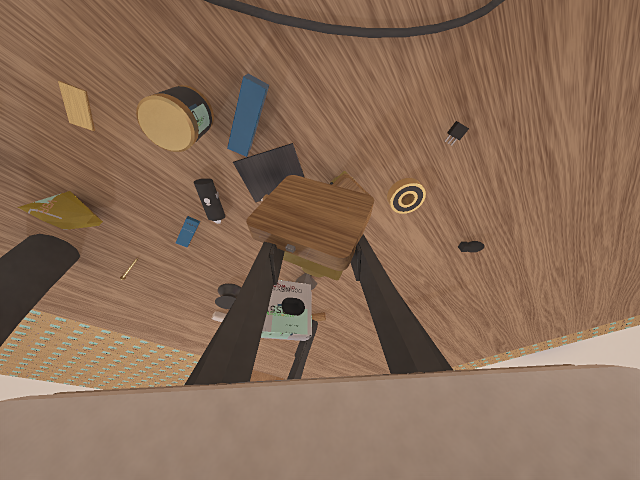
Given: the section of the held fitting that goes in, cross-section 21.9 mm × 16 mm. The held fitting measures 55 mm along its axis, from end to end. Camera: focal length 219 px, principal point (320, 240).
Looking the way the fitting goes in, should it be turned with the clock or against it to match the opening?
Against it
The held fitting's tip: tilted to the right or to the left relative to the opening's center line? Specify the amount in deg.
20.9 deg right
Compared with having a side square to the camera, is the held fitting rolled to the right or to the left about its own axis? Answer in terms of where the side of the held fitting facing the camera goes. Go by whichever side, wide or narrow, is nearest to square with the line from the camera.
left
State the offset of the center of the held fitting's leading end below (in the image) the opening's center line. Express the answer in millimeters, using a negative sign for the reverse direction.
+1
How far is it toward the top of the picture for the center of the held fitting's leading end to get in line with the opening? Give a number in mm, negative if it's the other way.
+1
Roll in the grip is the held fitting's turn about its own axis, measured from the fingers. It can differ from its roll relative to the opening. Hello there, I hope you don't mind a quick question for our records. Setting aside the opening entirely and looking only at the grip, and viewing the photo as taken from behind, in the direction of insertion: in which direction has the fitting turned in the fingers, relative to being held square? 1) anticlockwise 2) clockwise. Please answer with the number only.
2
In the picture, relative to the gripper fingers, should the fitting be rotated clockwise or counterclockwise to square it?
It should be rotated counterclockwise.
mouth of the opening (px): (293, 306)
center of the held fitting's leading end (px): (315, 266)
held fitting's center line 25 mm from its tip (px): (314, 244)
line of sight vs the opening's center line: 28.1 deg
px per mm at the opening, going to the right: 1.0
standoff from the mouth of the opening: 69 mm
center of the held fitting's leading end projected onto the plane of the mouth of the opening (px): (290, 306)
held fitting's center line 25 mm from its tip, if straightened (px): (328, 245)
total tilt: 21.1 deg
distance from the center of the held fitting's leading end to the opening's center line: 3 mm
